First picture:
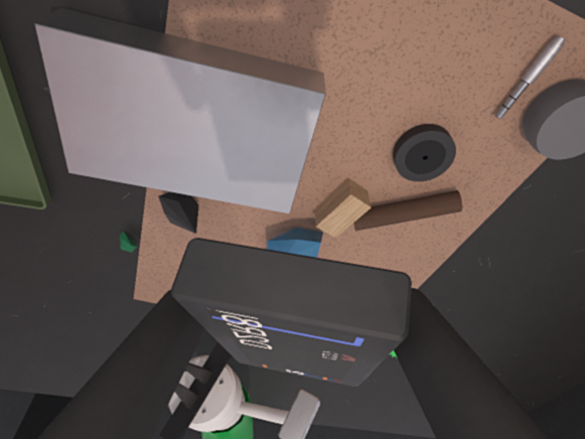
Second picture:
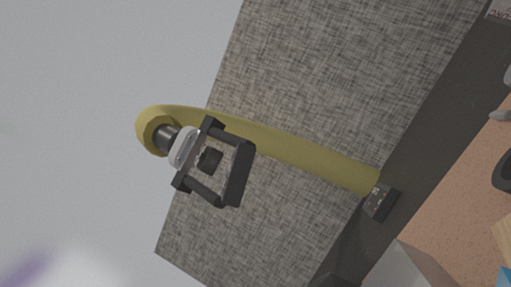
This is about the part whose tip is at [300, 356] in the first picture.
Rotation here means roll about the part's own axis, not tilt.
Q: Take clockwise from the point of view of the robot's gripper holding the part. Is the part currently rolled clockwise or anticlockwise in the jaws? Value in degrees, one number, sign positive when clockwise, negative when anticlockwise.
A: 11
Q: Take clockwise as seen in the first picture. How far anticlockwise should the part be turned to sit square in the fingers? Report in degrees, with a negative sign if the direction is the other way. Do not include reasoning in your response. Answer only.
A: 11
